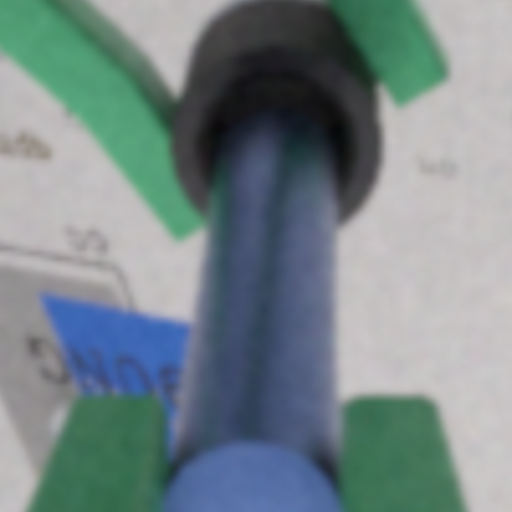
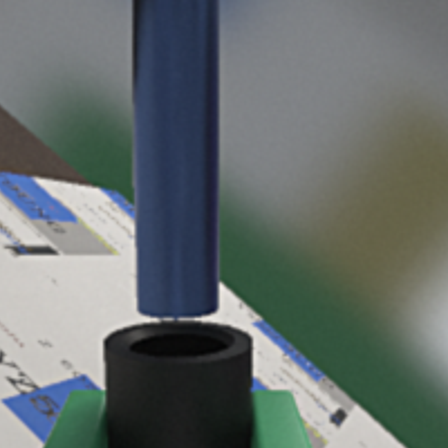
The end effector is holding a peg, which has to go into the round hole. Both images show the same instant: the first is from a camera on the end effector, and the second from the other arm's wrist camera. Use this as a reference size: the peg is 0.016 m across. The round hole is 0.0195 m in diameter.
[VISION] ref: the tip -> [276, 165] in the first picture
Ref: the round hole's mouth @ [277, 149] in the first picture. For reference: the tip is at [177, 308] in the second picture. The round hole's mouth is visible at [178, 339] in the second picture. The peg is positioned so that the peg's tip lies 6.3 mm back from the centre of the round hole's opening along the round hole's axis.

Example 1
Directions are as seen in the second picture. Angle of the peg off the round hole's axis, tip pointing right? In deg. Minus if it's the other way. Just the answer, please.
0
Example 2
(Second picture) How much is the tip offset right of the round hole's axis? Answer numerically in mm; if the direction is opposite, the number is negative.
0
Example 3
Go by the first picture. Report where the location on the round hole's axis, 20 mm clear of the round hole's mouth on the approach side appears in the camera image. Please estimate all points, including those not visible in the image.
[273, 201]
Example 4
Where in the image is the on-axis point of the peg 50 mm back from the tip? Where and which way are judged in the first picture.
[265, 321]
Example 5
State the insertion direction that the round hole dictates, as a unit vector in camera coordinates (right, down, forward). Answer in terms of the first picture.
[0.00, -0.41, 0.91]
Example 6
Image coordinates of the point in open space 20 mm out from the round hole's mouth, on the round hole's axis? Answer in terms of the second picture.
[177, 238]
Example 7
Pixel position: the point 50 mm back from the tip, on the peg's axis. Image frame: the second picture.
[175, 46]
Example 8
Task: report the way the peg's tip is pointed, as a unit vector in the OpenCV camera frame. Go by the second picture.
[0.00, 0.95, 0.31]
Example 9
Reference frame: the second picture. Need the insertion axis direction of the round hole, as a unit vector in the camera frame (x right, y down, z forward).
[0.00, 0.95, 0.31]
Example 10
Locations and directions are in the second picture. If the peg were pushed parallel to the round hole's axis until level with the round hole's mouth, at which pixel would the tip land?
[178, 339]
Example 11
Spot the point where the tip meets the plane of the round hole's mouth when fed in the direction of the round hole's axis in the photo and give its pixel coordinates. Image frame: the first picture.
[277, 149]
